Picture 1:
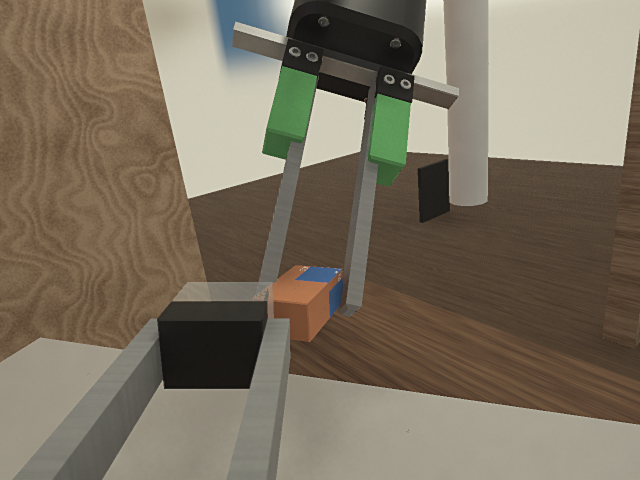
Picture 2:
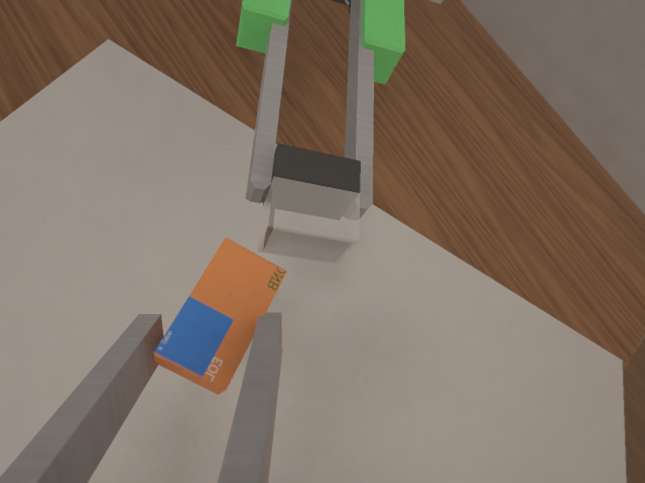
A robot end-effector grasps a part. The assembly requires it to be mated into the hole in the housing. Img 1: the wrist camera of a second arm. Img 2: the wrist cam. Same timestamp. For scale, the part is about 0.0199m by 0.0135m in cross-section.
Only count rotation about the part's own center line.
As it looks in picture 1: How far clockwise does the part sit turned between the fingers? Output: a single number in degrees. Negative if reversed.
-19
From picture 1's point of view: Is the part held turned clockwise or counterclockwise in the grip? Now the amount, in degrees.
Counterclockwise, 19°
